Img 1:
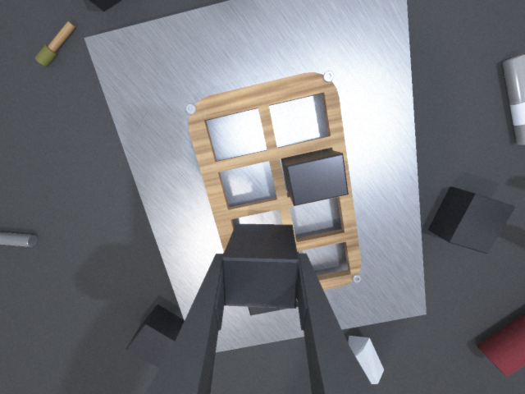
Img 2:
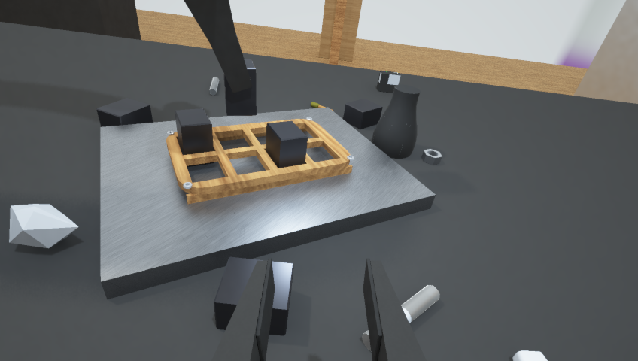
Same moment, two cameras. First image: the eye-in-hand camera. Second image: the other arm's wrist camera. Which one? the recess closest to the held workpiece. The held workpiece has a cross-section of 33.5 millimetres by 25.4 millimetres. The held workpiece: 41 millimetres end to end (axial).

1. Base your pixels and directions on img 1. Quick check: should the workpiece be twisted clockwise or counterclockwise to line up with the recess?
counterclockwise
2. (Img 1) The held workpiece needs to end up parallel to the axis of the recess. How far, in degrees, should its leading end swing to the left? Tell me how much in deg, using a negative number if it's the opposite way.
3
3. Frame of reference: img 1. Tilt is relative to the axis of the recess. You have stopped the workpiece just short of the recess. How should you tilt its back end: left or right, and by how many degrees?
Right, 3°
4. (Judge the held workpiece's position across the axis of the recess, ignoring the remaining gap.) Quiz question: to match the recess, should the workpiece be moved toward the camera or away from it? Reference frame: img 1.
Away from it
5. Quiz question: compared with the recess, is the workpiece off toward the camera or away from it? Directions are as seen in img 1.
Toward it
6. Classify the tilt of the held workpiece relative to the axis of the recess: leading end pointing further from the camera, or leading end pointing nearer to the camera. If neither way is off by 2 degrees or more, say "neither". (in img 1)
neither
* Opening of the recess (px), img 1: (259, 232)
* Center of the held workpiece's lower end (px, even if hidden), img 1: (264, 242)
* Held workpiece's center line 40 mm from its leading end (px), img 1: (260, 283)
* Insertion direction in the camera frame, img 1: [0.00, -0.25, 0.97]
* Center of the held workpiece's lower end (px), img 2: (240, 109)
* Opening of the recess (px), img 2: (233, 139)
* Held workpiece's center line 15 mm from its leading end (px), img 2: (239, 93)
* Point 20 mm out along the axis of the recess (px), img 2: (233, 120)
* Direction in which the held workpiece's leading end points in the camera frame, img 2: [-0.08, 0.85, 0.51]
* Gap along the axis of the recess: 31.9 mm
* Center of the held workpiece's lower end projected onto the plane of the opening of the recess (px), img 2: (240, 140)
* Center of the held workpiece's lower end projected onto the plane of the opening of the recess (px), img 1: (263, 223)
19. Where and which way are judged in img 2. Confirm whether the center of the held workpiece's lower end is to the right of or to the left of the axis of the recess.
Right
